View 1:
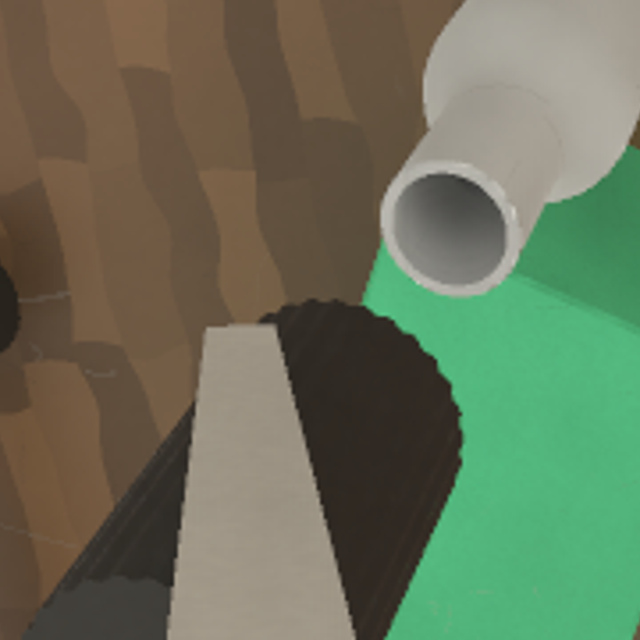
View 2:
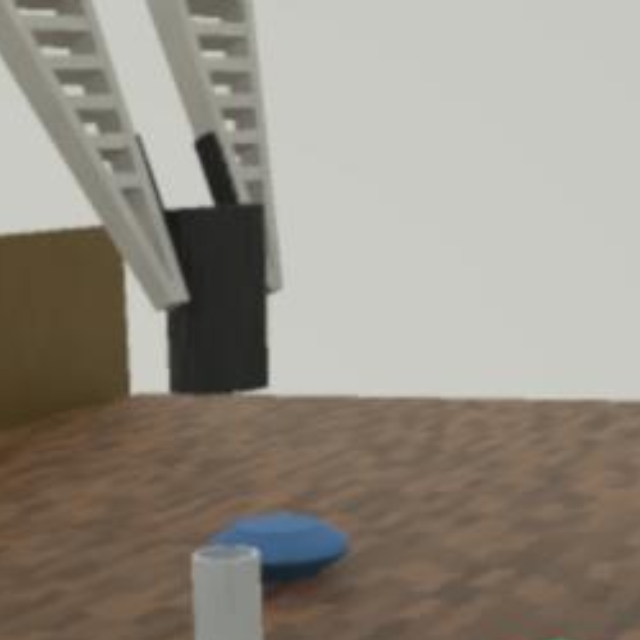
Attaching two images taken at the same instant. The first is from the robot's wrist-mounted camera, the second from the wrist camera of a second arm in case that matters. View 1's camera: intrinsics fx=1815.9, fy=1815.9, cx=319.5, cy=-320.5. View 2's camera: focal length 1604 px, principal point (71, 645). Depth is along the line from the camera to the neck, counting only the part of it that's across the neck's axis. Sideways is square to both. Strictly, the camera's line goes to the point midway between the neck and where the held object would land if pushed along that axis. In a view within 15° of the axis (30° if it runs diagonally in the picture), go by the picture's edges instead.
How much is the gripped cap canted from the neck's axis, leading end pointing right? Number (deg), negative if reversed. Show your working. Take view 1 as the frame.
Leading end at (341, 418)
10 mm back along its center line: (292, 501)
If it were straight, that would be at (292, 501)
The difference has a component of 0.0 px right
At about 16.06 px/mm, that's 0.0 / 16.06 = 0.0 mm
Its tail end leans asin(0.0 / 10) = 0° that way
Answer: 0
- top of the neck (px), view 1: (449, 229)
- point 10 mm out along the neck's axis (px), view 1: (416, 284)
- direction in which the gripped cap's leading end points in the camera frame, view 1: [0.32, -0.15, 0.93]
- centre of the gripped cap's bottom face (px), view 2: (219, 388)
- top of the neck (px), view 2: (225, 553)
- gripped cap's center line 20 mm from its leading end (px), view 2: (215, 272)
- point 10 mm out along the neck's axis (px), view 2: (223, 498)
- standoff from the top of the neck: 29.7 mm
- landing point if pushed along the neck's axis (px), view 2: (224, 552)
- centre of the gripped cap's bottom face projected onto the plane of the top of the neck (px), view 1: (451, 230)
